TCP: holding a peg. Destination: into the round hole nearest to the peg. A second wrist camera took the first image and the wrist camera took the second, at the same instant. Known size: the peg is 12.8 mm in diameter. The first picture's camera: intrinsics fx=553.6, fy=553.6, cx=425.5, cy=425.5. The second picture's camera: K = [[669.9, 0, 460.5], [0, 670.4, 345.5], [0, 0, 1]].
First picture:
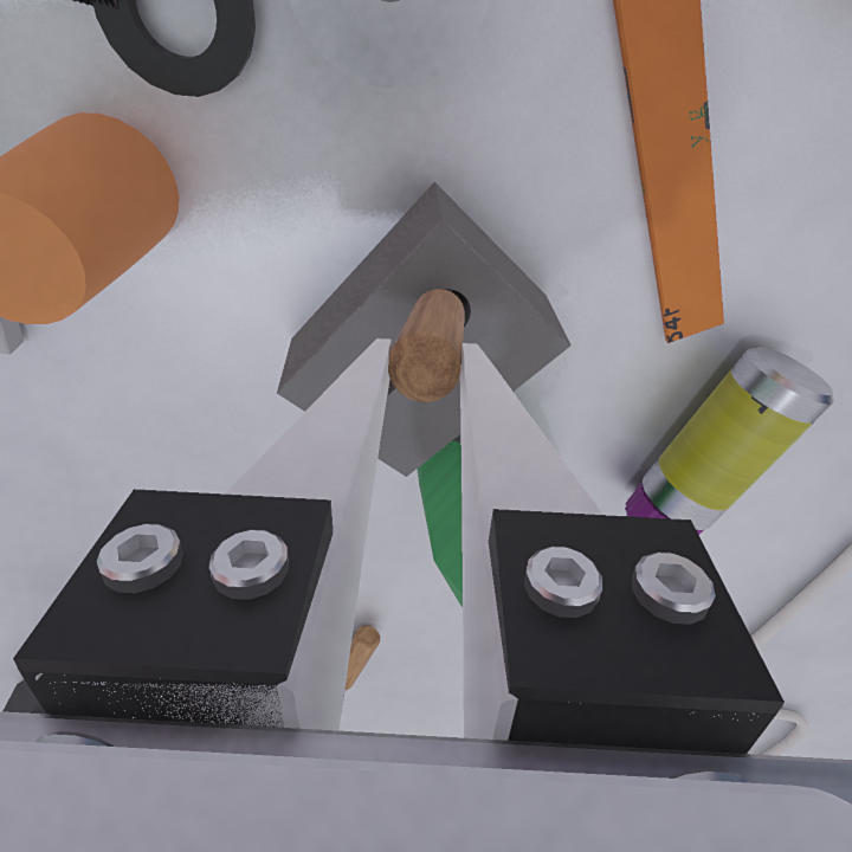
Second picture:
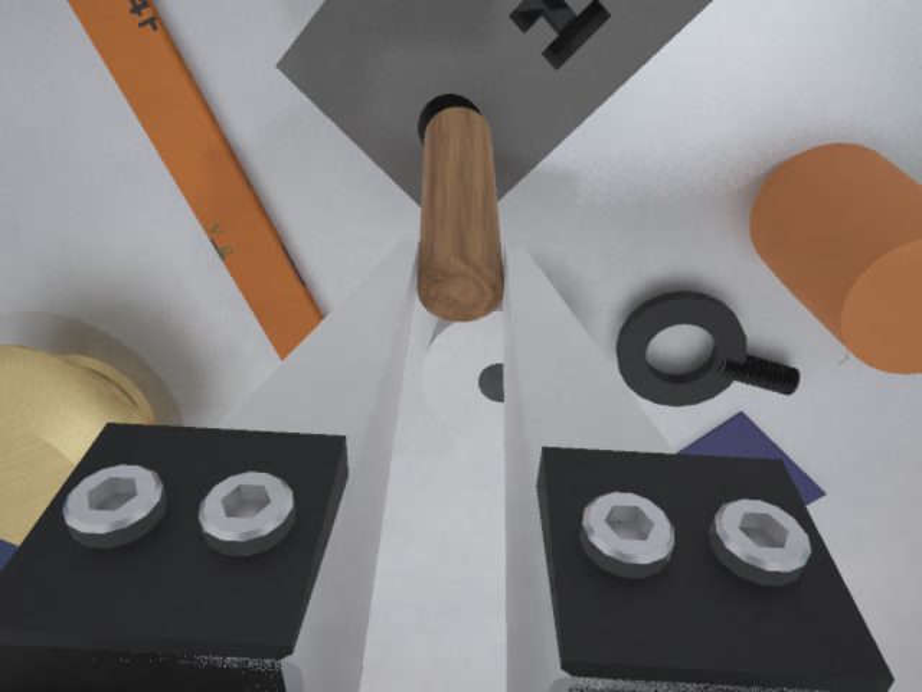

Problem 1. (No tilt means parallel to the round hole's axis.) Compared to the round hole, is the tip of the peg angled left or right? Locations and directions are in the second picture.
Left.

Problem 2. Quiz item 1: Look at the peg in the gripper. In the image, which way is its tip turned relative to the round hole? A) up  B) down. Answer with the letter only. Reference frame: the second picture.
A

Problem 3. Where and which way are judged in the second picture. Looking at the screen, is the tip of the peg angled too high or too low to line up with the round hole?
Too high
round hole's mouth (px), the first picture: x=444, y=312
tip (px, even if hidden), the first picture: x=439, y=313
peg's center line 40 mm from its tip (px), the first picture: x=426, y=358
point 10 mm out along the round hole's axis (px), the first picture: x=448, y=332
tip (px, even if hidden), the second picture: x=457, y=134
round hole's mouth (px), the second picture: x=451, y=129
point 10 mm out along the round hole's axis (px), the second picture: x=443, y=141
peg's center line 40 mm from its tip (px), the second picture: x=460, y=264
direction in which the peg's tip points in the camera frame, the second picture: [-0.01, -0.72, 0.70]
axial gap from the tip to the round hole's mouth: 1.6 mm
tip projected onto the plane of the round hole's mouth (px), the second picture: x=458, y=132
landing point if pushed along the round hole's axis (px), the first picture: x=438, y=310
